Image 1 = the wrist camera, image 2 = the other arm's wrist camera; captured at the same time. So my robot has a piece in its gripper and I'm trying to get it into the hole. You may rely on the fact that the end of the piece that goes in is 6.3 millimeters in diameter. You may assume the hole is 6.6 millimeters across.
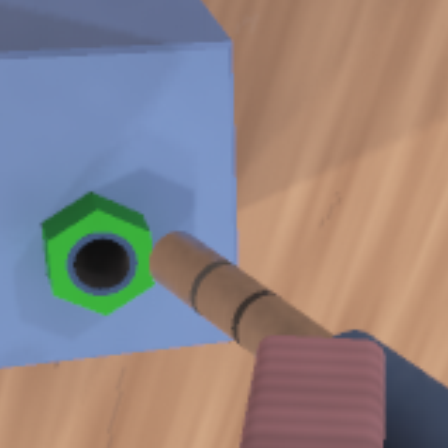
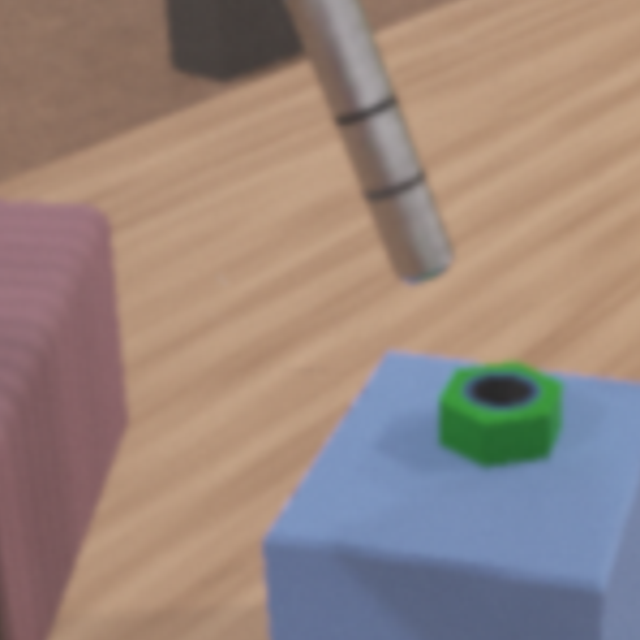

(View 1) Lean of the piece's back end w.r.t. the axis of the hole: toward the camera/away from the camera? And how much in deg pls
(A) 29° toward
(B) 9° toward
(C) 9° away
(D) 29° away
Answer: C
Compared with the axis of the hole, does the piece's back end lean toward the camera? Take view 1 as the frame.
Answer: no
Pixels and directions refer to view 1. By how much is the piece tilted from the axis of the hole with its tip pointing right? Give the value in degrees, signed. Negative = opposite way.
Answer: -20
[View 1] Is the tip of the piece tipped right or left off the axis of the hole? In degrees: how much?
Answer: left, 20°
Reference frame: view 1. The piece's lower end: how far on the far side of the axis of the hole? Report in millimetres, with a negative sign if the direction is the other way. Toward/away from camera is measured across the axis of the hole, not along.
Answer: -6
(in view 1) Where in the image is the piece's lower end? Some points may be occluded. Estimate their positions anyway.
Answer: [169, 254]
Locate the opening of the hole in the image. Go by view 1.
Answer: [102, 264]
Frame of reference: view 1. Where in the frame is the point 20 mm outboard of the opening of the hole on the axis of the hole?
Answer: [130, 342]
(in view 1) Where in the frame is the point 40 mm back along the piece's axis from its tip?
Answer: [407, 428]
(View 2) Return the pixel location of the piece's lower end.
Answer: [428, 274]
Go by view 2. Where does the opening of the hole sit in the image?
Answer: [501, 390]
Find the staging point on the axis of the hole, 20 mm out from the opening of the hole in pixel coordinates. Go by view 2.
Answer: [503, 214]
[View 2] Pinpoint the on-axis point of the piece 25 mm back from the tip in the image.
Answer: [332, 24]
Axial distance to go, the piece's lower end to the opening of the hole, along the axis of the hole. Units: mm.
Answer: 17 mm
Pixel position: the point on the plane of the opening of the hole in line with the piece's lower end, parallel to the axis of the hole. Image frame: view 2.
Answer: [431, 422]
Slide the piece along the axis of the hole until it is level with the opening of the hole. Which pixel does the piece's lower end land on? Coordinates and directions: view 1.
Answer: [142, 195]
